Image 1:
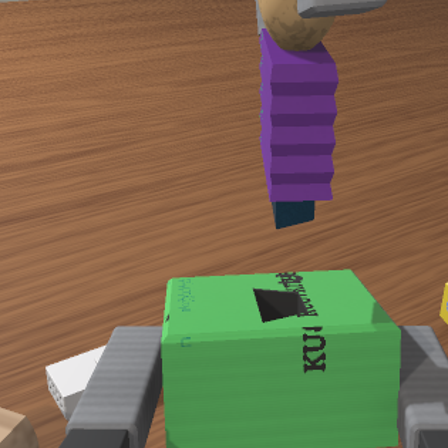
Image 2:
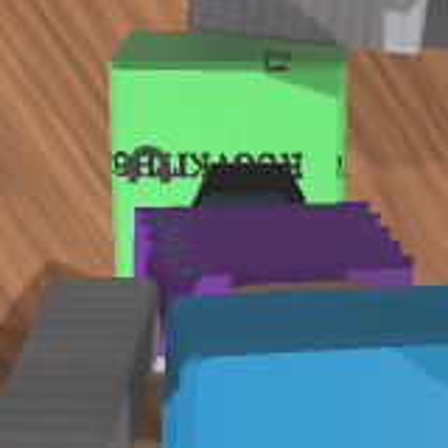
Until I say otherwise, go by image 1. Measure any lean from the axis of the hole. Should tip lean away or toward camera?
toward

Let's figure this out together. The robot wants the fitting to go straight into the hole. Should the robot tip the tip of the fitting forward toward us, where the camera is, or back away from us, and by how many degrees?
Forward toward us, 14 degrees.

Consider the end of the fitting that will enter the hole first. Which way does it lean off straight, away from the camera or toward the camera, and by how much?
Away from the camera, 14°

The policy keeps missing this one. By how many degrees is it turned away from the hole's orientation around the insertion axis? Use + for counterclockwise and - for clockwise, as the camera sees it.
-3°

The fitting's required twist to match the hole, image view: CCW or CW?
CCW

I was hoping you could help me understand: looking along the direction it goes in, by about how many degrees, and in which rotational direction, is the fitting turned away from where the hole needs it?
3° clockwise

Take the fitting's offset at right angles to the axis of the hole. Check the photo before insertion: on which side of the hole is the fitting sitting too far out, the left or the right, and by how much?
The right, 2 mm
